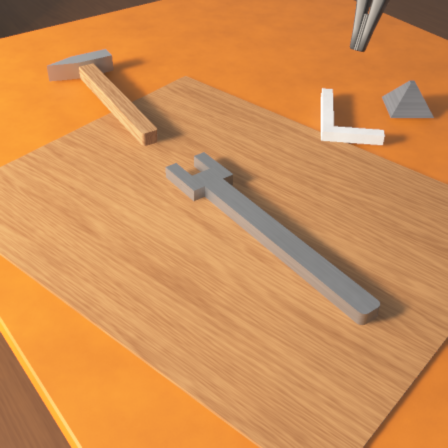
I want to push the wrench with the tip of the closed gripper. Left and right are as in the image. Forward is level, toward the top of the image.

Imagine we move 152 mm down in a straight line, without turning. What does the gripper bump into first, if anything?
Nothing
